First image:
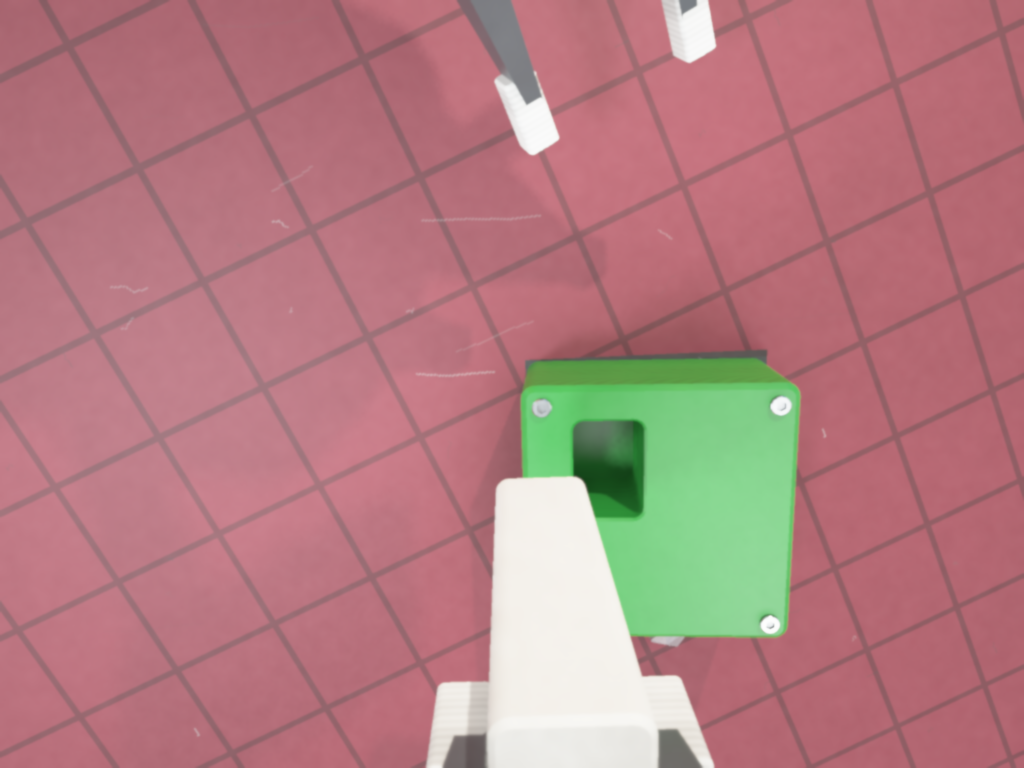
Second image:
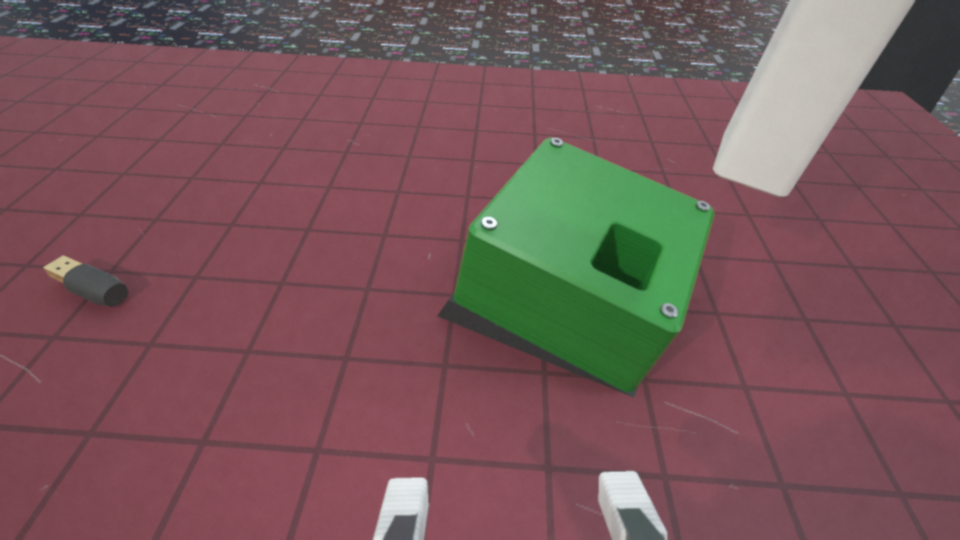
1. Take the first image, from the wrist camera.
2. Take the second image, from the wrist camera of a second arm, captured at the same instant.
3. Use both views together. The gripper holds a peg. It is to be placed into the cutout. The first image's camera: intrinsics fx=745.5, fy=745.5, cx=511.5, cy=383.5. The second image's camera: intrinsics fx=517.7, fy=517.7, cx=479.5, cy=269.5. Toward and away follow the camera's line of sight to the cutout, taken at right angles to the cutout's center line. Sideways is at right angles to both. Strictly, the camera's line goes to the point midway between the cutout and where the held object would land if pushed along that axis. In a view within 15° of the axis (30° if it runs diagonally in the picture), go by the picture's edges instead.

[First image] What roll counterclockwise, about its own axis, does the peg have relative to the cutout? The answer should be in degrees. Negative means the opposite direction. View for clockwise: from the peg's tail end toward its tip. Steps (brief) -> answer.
Across its tip, its midline runs from (501, 538) to (581, 536)
Matched to the cutout, that would run from (501, 538) to (581, 536)
So it's rolled about 0°
Final answer: 0

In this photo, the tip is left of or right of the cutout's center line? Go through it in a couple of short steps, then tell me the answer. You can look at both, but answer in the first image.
Tip at (541, 537), cutout at (608, 470)
Gap along the axis ≈ 44.5 mm
Pushed straight in, it lands at (546, 468)
Its miss has a component of 62.1 px left
Scale that way ≈ 3.76 px/mm
Offset = 62.1 / 3.76 = 16.5 mm
Final answer: Left

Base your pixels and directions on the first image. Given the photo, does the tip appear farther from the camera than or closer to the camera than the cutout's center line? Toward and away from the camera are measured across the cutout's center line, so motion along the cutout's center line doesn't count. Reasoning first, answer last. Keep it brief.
The first image: tip at (541, 537), cutout at (608, 470)
The second image: tip at (753, 163), cutout at (628, 253)
Let g be the gap along the axis, d the offset away from the first image's camera, and s the offset to the right in the first image
s ≈ -16.5 mm
In the first image it looks 11.3 mm out along the axis: 0.33 g + 0.94 d + 0.12 s = 11.3
In the second image it looks 35.0 mm out along the axis: 0.79 g + 0.61 d - 0.06 s = 35.0
Solving: g = 44.1 mm, d = -1.4 mm
Final answer: Closer

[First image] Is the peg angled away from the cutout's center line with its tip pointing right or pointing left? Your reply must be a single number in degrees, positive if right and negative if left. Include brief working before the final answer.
Tip at (541, 537)
50 mm back along its center line: (557, 681)
If it were straight, that would be at (532, 681)
The difference has a component of 25.7 px right
At about 6.95 px/mm, that's 25.7 / 6.95 = 3.7 mm
Its tail end leans asin(3.7 / 50) = 4° that way, so its tip points left
Final answer: -4
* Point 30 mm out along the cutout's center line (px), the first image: (616, 514)
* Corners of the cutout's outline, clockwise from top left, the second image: (613, 219), (664, 243), (645, 292), (589, 265)
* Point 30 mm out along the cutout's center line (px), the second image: (668, 180)
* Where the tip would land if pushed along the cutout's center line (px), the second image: (676, 277)
